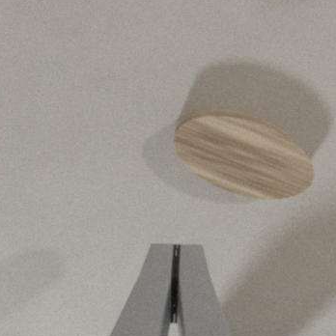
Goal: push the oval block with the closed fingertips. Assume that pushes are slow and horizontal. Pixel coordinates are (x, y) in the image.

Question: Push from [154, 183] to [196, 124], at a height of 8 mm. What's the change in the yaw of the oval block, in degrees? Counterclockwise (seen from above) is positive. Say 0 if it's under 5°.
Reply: -36
